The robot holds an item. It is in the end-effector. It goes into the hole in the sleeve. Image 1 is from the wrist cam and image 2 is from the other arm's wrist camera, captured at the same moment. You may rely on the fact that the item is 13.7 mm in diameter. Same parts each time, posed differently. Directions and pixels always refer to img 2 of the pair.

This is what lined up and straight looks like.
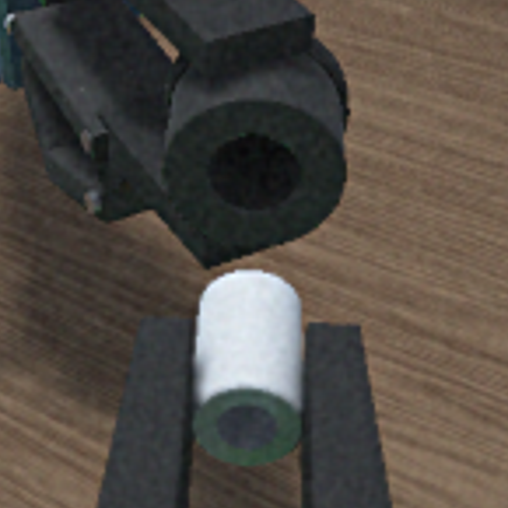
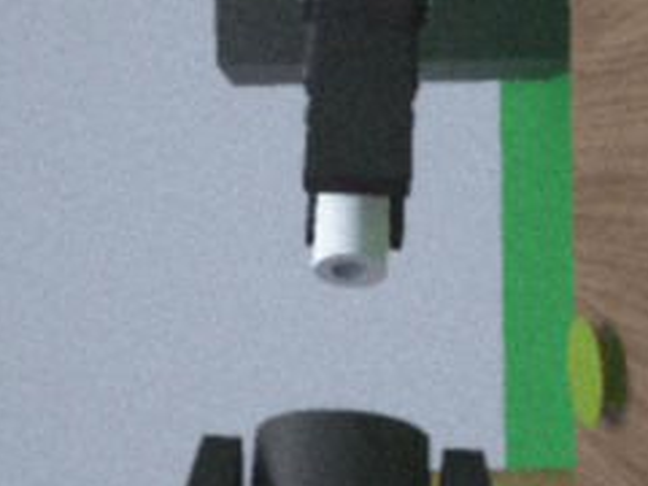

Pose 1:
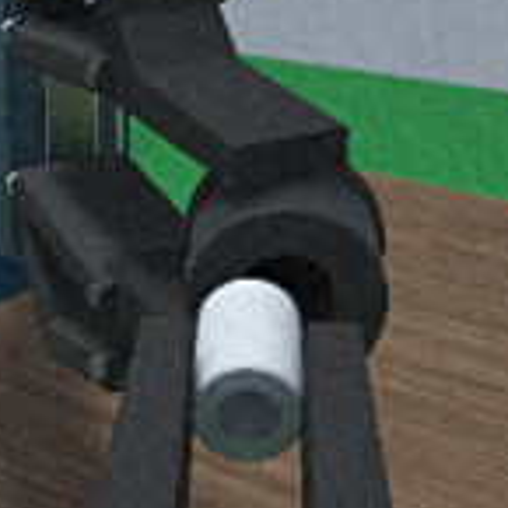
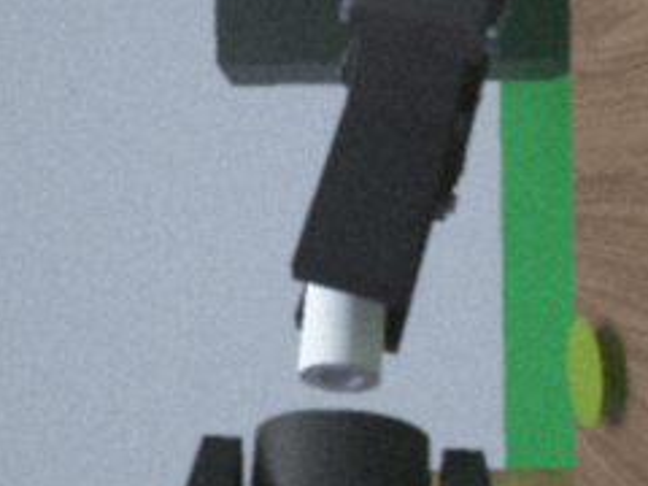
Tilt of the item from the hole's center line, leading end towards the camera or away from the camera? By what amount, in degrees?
0°
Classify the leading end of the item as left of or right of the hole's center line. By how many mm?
1.0 mm left
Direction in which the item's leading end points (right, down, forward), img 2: [-0.08, 0.85, -0.52]

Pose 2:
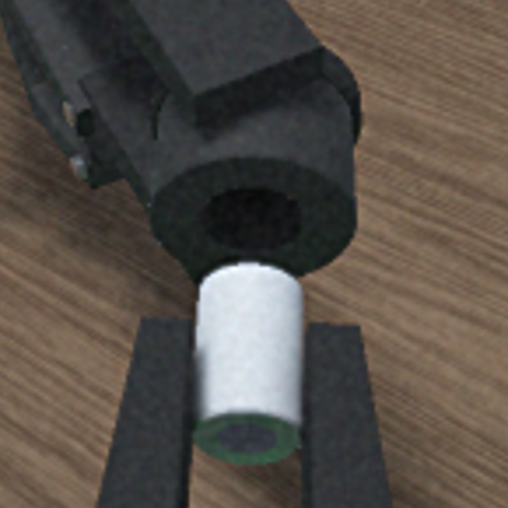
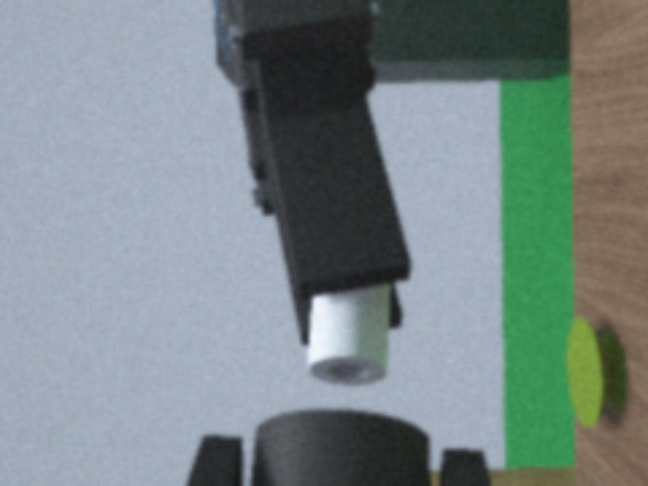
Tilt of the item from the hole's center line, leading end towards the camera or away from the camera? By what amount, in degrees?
0°
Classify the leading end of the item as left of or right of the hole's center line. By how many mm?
0.4 mm right
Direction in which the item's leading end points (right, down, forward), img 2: [-0.06, 0.85, -0.52]

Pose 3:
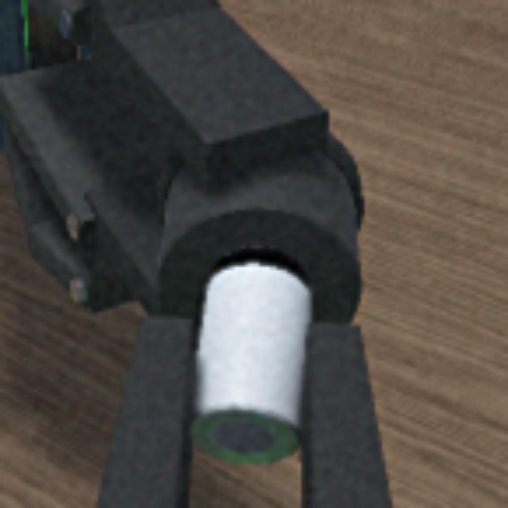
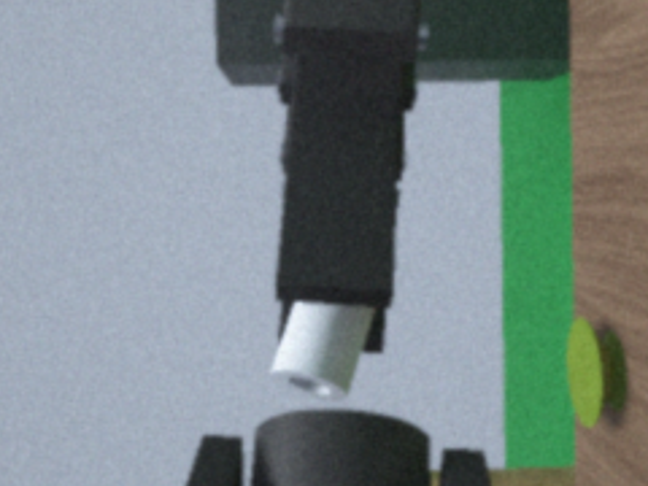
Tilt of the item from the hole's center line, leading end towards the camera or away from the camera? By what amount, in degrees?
4° away
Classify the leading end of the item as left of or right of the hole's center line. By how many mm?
6.2 mm left
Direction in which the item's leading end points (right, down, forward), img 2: [-0.30, 0.85, -0.44]
